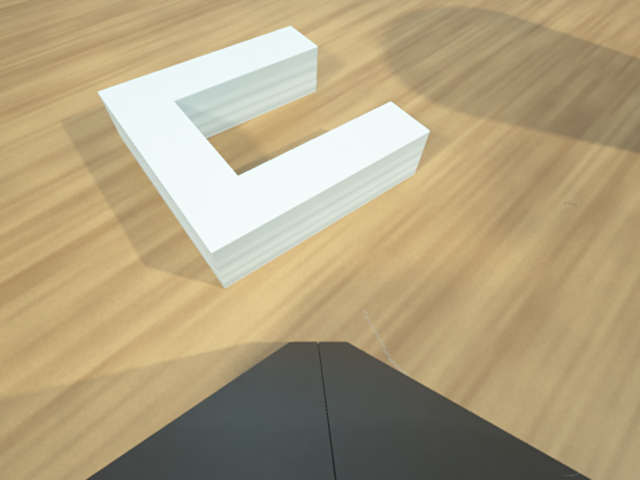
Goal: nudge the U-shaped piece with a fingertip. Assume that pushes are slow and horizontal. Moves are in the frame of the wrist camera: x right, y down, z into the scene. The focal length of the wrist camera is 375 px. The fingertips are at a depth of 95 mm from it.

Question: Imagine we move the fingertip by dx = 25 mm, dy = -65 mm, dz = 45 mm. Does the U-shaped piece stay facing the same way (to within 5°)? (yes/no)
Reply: no

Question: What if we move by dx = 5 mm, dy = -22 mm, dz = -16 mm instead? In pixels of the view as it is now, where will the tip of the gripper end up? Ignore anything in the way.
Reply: (340, 275)
